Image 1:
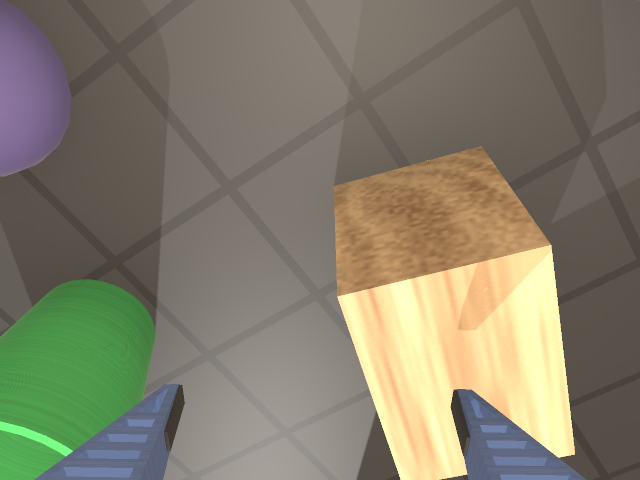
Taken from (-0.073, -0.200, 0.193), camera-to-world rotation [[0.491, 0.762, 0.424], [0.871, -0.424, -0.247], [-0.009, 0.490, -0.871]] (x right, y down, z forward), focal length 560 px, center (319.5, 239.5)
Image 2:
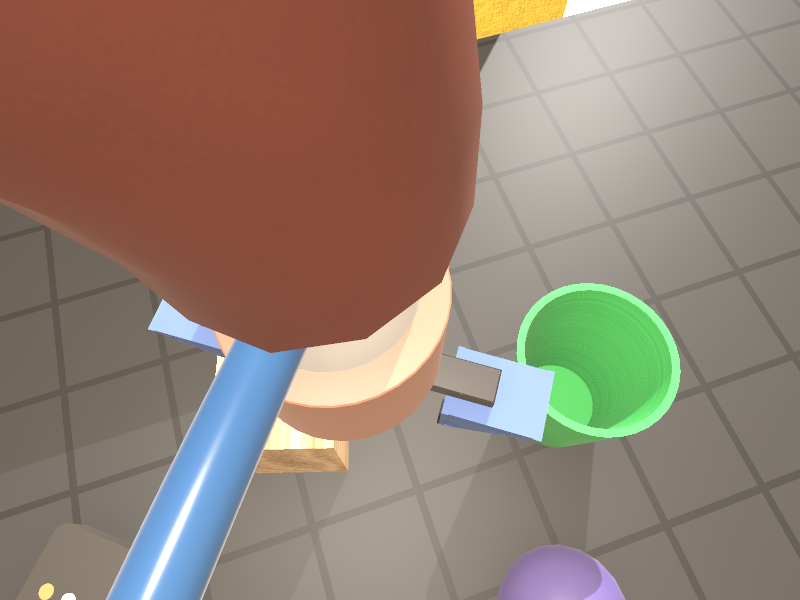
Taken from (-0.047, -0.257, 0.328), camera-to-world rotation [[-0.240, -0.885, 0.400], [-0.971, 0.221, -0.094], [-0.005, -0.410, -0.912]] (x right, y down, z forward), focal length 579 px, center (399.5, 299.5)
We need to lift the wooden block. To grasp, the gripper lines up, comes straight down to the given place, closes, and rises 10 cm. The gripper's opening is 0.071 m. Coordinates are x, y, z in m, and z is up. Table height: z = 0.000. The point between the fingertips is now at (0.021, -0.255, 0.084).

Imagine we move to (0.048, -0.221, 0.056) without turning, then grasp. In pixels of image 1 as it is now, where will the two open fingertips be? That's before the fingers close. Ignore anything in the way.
(341, 346) and (567, 349)

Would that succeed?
Yes.

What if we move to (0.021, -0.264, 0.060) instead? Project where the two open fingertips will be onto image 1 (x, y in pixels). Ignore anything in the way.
(174, 348) and (406, 352)

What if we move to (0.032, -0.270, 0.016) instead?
(206, 299) and (390, 302)

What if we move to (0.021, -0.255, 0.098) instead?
(170, 436) and (463, 441)

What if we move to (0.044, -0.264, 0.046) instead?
(225, 364) and (431, 368)

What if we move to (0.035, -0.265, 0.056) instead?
(201, 369) and (422, 373)
